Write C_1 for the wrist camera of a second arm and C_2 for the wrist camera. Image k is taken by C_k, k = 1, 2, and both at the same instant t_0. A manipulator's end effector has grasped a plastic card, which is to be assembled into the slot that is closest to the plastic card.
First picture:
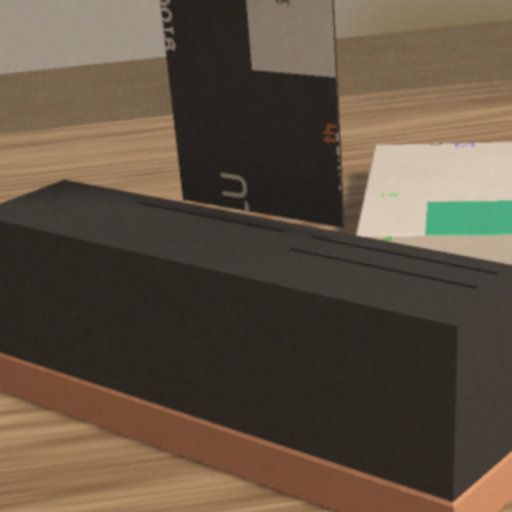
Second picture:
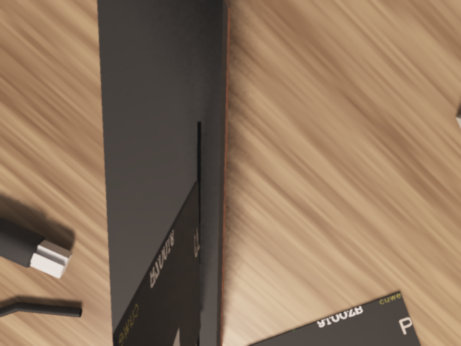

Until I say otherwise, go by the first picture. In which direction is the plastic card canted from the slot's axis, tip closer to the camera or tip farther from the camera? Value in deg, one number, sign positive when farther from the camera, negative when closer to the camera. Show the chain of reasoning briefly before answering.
If it were straight, the plastic card would be seen about 72° from end-on
It's seen about 70° from end-on
Its tail end leans 72 - 70 = 2° closer to the camera, so its tip points farther from the camera
So: 2
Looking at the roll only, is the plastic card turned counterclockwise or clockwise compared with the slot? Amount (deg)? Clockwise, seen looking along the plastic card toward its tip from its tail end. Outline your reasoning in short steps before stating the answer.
Across its tip, its midline runs from (187, 200) to (339, 227)
Matched to the slot, that would run from (188, 199) to (338, 228)
So it's rolled about 1° counterclockwise
So: Counterclockwise, 1 degree
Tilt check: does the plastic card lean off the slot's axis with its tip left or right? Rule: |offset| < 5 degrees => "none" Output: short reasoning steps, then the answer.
Tip at (259, 213)
50 mm back along its center line: (244, 25)
If it were straight, that would be at (250, 24)
The difference has a component of 6.0 px left
At about 3.96 px/mm, that's 6.0 / 3.96 = 1.5 mm
Its tail end leans asin(1.5 / 50) = 2° that way, so its tip points right
So: none
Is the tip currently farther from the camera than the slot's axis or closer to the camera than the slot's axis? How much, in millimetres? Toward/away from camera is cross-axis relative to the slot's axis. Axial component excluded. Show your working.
The first picture: tip at (259, 213), slot at (207, 216)
The second picture: tip at (198, 257), slot at (198, 201)
Let g be the gap along the axis, d the offset away from the first picture's camera, and s the offset to the right in the first picture
s ≈ 14.7 mm
In the first picture it looks -0.2 mm out along the axis: 0.95 g + 0.31 d - 0.01 s = -0.2
In the second picture it looks 18.3 mm out along the axis: 0.33 g - 0.78 d + 0.54 s = 18.3
Solving: g = 3.8 mm, d = -11.7 mm
So: Closer, 11.7 mm
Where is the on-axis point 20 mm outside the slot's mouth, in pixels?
(202, 146)
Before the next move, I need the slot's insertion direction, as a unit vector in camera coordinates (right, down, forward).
[0.08, 0.89, 0.45]
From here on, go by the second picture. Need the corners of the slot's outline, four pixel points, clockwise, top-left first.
(197, 124), (201, 124), (199, 271), (196, 271)
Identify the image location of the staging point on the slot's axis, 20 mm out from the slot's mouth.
(192, 222)
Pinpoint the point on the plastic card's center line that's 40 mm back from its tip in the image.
(176, 322)
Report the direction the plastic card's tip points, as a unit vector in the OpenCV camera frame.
[0.08, -0.26, 0.96]
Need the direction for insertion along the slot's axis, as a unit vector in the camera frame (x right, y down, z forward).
[0.03, -0.26, 0.97]
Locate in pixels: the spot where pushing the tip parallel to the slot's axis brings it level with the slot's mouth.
(199, 252)
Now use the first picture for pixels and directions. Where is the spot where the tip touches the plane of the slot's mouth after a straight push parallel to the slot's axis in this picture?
(260, 226)
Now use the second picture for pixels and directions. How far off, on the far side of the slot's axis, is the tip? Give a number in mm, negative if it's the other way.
18.3
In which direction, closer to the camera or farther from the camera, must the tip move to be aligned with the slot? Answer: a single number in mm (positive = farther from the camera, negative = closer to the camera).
-18.3
